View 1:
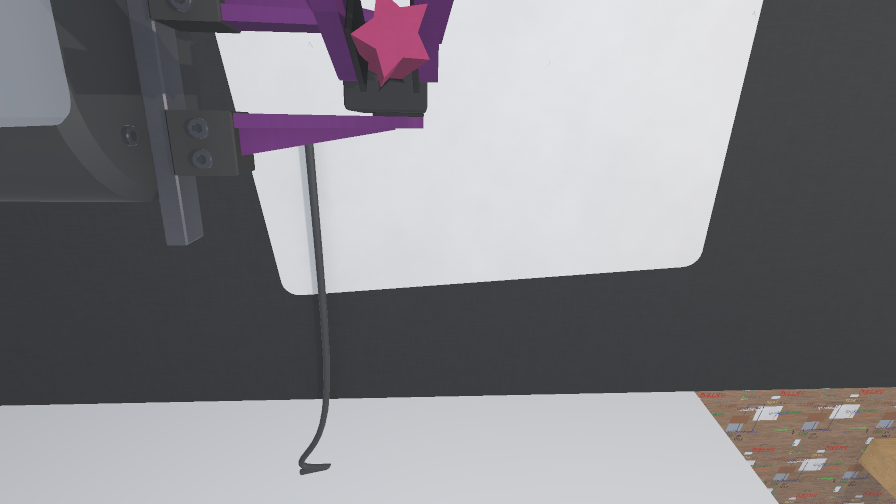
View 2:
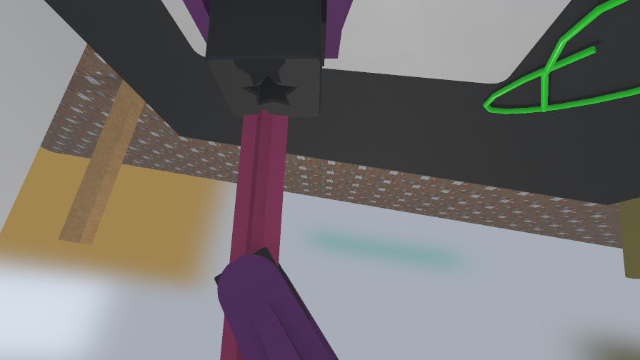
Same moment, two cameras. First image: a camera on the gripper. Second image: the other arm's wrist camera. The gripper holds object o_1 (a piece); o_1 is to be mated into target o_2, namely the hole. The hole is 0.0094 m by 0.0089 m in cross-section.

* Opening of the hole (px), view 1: [385, 67]
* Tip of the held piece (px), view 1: [384, 67]
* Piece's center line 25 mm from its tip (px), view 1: [387, 58]
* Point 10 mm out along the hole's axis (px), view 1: [381, 62]
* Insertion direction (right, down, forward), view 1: [-0.04, -0.29, 0.96]
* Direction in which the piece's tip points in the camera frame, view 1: [-0.13, -0.34, 0.93]
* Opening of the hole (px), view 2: [270, 92]
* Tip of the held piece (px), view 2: [267, 118]
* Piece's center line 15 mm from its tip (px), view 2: [261, 195]
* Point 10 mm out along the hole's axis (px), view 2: [269, 139]
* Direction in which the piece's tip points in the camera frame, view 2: [0.05, -0.98, 0.19]
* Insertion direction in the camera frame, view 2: [-0.01, -0.96, 0.29]
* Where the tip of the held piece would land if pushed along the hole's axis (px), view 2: [268, 93]
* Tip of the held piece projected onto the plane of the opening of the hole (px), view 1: [386, 69]
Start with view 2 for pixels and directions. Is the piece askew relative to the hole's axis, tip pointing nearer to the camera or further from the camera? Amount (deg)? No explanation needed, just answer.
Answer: 6° nearer
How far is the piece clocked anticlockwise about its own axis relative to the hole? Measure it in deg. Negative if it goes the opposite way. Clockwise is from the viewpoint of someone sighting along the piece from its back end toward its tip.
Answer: 3
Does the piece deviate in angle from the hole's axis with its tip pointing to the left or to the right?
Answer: Right
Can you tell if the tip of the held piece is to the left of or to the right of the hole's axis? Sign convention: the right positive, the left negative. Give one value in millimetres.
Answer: -0.4
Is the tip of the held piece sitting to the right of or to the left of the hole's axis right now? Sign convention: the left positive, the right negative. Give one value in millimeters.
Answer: 0.4
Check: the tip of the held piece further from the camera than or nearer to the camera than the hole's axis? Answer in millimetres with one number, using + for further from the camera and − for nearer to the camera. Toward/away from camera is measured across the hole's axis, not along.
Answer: 0.5
